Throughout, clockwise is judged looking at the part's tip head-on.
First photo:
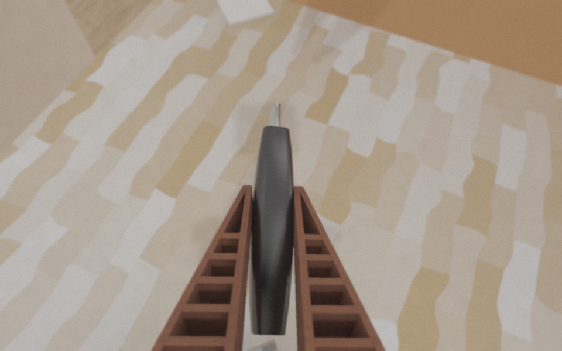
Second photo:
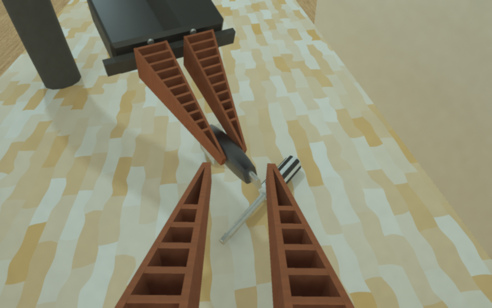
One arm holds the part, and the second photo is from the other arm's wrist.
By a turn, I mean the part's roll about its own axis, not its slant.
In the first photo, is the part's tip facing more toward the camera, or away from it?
away
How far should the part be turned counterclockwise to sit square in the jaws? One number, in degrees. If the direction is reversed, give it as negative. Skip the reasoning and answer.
-7
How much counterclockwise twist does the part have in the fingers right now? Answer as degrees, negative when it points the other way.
7
